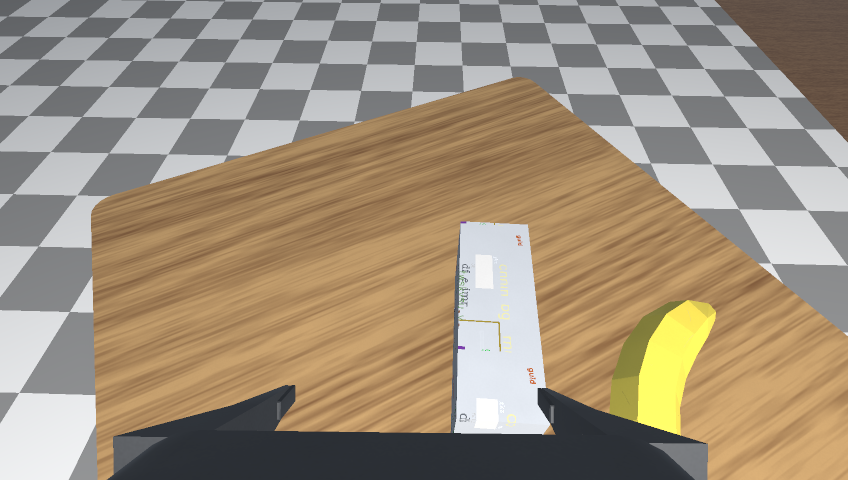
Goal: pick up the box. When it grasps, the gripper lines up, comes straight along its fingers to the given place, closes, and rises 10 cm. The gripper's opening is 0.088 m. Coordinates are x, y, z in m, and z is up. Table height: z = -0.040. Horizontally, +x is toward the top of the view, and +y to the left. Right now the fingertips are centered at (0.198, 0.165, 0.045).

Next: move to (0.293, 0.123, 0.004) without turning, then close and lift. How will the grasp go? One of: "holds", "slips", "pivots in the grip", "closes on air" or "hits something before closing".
holds
